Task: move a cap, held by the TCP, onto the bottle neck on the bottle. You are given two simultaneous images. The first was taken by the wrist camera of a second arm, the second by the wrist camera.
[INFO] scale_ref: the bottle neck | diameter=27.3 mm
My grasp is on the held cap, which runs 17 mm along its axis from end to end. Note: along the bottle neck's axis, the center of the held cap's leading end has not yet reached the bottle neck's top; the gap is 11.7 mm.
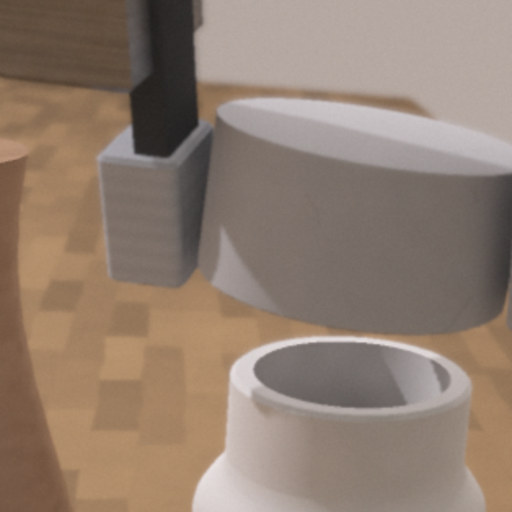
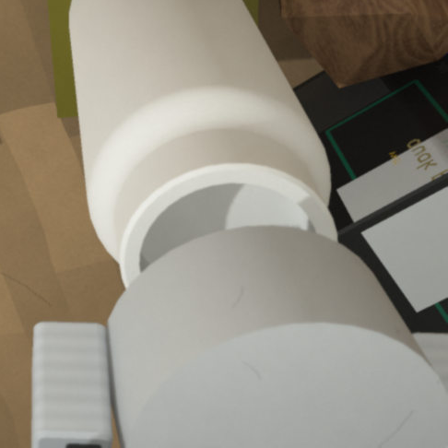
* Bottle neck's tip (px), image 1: (353, 372)
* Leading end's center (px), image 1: (354, 281)
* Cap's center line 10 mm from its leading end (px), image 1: (368, 193)
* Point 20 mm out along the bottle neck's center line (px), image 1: (367, 201)
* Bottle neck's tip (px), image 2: (228, 259)
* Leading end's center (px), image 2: (243, 341)
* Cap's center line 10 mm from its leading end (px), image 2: (268, 403)
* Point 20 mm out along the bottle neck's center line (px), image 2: (262, 366)
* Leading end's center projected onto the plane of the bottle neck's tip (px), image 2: (225, 281)
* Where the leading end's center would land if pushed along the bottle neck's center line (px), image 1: (346, 382)

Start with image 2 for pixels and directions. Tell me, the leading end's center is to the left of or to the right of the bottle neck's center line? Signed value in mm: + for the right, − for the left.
-1.2

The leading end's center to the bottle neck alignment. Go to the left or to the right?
Right

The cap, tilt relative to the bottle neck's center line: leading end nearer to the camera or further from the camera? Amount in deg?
Nearer, 3°

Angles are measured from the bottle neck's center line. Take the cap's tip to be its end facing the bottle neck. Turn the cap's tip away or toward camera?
away

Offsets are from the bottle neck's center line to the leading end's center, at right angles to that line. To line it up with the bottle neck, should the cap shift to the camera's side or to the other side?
the camera's side

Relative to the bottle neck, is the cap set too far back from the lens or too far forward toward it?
Too far back from the lens, 3.3 mm.
